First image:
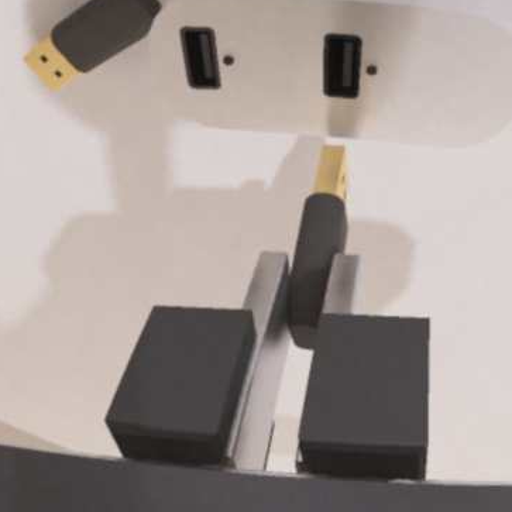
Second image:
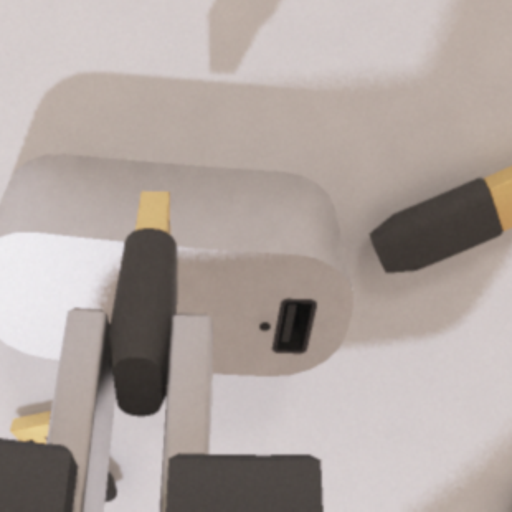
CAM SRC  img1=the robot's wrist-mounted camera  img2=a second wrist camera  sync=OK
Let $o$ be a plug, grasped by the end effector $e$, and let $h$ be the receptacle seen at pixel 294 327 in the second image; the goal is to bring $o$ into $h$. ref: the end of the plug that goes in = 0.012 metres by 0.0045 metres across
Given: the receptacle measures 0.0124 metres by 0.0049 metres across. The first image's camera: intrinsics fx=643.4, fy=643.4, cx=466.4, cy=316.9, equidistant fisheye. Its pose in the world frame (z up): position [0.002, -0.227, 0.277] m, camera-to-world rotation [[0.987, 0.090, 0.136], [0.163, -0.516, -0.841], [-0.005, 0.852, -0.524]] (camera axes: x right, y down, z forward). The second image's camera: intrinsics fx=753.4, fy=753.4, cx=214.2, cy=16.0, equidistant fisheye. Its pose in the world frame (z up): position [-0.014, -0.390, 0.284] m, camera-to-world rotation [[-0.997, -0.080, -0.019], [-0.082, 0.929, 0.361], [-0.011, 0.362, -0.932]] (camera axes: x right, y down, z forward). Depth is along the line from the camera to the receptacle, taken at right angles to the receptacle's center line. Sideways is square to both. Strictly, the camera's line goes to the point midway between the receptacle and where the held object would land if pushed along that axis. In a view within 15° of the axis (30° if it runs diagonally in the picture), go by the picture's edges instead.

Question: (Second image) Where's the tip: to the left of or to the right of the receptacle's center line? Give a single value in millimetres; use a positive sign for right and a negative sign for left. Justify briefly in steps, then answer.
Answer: Tip at [156, 223], receptacle at [294, 327]
Gap along the axis ≈ 1.6 mm
Pushed straight in, it lands at [157, 217]
Its miss has a component of 136.4 px left
Scale that way ≈ 5.96 px/mm
Offset = 136.4 / 5.96 = 22.9 mm
So: -22.9
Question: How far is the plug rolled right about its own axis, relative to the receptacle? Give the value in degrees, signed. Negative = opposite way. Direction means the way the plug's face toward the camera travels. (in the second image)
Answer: -4
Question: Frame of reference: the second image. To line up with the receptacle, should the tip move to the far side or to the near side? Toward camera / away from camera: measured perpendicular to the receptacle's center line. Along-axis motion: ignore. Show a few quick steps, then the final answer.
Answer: The second image: tip at [156, 223], receptacle at [294, 327]
The first image: tip at [336, 164], receptacle at [200, 59]
Let g be the gap along the axis, d the offset away from the second image's camera, and s the offset to the right in the second image
s ≈ -22.9 mm
In the second image it looks -18.4 mm out along the axis: 0.71 g + 0.7 d + 0.08 s = -18.4
In the first image it looks 7.3 mm out along the axis: 0.65 g - 0.63 d + 0.42 s = 7.3
Solving: g = 1.6 mm, d = -25.2 mm
So: Far side
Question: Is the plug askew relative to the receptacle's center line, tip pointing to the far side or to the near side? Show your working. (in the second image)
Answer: Tip at [156, 223]
30 mm back along its center line: [142, 347]
If it were straight, that would be at [138, 362]
The difference has a component of 14.5 px to the near side
At about 5.35 px/mm, that's 14.5 / 5.35 = 2.7 mm
Its rear end leans asin(2.7 / 30) = 5° that way, so its tip points to the far side
So: Far side
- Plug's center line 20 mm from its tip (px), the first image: [320, 250]
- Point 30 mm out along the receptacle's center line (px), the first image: [145, 181]
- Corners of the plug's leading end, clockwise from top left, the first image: [322, 143], [346, 144], [349, 183], [327, 182]
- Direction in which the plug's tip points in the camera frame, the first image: [0.03, -0.89, 0.45]
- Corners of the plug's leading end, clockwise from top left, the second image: [140, 190], [170, 190], [171, 254], [143, 254]
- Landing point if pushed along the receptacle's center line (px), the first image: [337, 158]
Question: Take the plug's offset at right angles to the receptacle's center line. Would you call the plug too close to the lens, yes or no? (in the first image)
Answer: No
